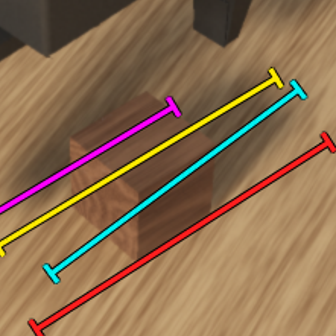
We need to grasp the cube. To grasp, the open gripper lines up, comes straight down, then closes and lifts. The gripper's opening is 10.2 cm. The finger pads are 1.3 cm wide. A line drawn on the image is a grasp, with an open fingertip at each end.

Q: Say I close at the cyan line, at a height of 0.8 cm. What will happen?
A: It's held firmly, and lifts cleanly.
